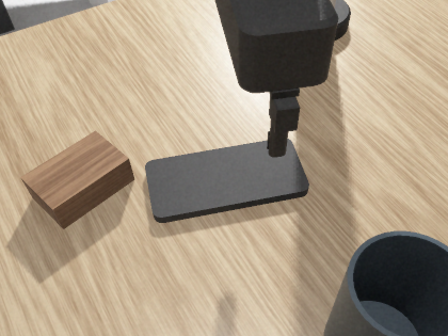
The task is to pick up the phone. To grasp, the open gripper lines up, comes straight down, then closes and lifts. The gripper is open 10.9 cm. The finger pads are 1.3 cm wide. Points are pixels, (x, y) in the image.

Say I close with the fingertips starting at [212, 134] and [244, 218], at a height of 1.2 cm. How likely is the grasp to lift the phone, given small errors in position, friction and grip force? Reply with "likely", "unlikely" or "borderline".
unlikely
